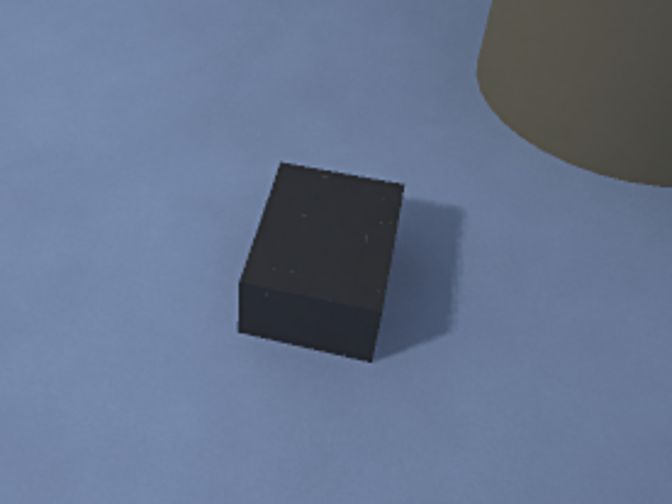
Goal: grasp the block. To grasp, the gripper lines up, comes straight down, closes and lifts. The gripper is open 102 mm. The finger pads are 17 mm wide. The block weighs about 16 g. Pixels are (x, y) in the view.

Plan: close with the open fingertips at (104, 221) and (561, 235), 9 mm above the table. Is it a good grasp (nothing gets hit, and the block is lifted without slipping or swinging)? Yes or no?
Yes
